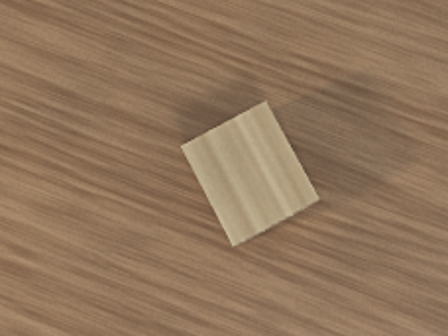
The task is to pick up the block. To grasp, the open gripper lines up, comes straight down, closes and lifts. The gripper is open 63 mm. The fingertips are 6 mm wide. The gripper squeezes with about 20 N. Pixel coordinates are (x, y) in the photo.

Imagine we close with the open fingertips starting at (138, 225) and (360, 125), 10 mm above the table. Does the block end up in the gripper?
Yes.
